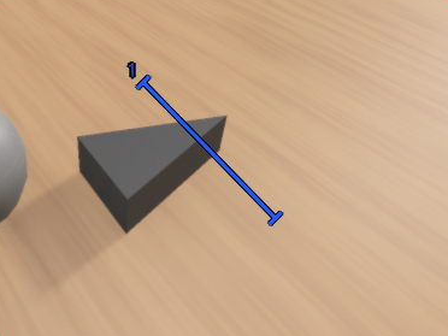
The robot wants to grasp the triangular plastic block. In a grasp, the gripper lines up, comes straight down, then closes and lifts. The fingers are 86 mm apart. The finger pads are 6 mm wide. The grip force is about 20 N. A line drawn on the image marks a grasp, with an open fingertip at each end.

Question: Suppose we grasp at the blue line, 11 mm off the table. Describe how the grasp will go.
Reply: It's held firmly, and lifts cleanly.
